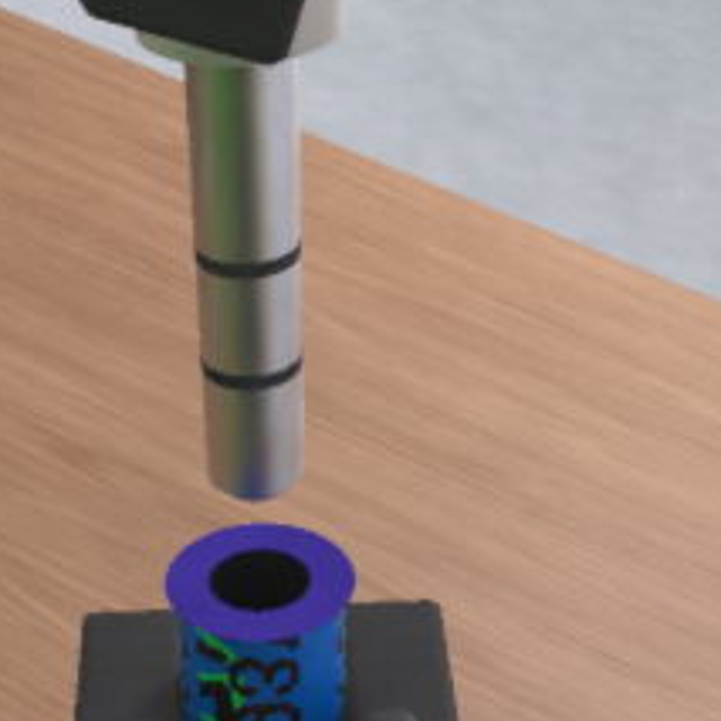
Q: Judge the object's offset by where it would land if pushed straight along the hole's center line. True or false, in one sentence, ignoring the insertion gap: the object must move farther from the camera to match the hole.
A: False, it must not move farther from the camera.
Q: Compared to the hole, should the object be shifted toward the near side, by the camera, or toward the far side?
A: Toward the near side, 5.1 mm.
